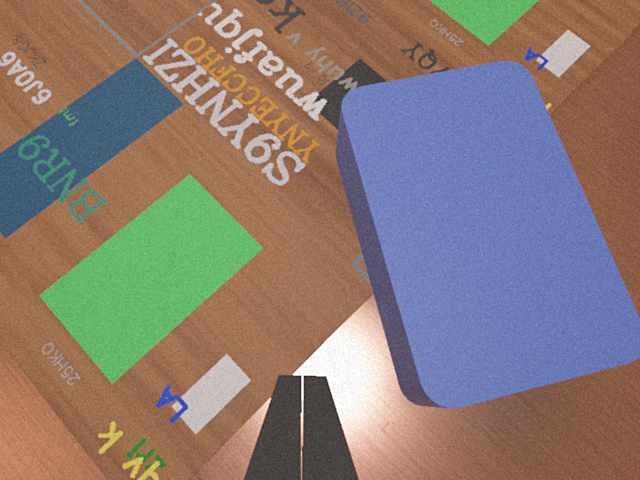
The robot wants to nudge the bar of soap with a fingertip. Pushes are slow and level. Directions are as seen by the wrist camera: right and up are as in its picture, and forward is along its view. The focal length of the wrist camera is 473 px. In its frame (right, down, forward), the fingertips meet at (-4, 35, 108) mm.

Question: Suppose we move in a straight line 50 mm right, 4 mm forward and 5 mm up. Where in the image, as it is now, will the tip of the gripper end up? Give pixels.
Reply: (515, 365)

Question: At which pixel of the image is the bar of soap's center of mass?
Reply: (466, 229)

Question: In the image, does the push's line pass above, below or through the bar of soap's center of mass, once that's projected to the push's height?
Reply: Below it

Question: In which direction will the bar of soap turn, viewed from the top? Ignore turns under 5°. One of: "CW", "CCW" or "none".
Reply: CCW
